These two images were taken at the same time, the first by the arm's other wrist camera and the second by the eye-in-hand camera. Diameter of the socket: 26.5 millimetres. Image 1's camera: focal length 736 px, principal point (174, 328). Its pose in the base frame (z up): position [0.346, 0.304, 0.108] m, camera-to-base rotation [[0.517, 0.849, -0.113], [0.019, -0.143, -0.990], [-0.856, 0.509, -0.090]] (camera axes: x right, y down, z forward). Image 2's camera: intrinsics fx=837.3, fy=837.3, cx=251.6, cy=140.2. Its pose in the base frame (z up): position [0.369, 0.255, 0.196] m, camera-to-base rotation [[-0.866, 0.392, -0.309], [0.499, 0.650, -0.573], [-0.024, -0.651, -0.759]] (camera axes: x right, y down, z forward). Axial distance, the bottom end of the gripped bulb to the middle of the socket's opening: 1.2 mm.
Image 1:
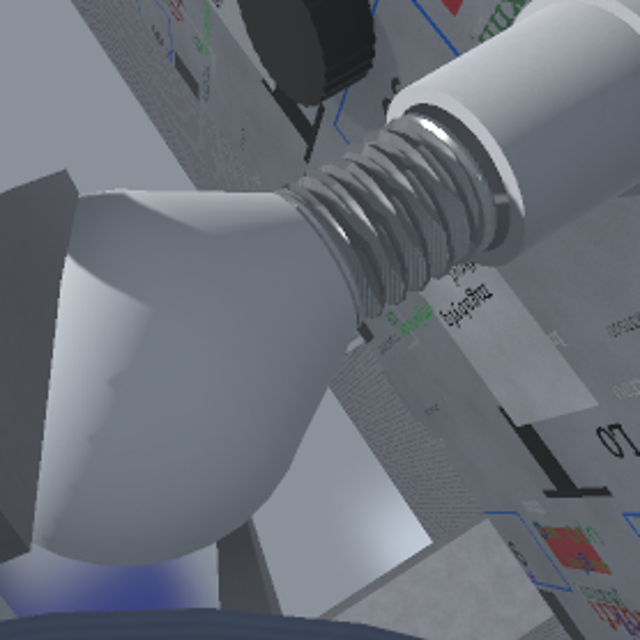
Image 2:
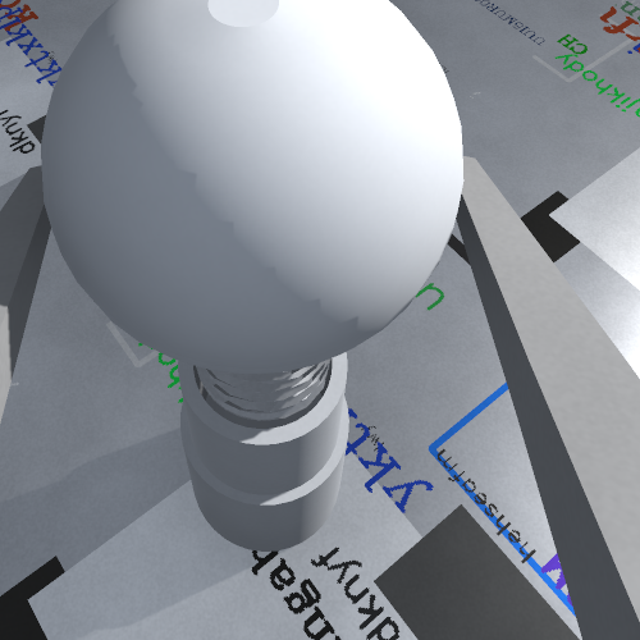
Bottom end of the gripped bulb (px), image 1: (442, 182)
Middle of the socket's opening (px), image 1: (449, 179)
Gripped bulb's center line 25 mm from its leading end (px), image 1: (312, 262)
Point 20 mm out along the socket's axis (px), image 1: (344, 241)
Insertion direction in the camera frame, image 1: [0.86, -0.51, 0.09]
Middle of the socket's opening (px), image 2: (262, 360)
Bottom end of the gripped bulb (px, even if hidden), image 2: (263, 357)
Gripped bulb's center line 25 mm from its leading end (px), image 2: (259, 289)
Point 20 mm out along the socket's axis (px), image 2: (260, 308)
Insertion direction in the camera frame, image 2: [0.02, 0.65, 0.76]
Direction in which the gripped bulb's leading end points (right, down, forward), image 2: [0.04, 0.65, 0.76]
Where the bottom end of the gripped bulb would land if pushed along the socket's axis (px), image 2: (263, 360)
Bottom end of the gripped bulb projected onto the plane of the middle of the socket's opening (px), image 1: (449, 179)
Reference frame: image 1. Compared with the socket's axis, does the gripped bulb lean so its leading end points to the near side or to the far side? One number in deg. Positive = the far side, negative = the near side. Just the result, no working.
0
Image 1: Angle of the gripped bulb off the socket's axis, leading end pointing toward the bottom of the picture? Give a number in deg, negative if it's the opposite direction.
-1
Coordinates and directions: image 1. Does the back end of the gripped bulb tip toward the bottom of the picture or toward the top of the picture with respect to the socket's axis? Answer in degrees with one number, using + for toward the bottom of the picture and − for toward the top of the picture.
1
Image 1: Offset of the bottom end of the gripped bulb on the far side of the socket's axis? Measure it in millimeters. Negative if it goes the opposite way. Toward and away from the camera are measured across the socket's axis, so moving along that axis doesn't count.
-0.1
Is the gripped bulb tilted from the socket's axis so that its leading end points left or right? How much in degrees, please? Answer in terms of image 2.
1° right
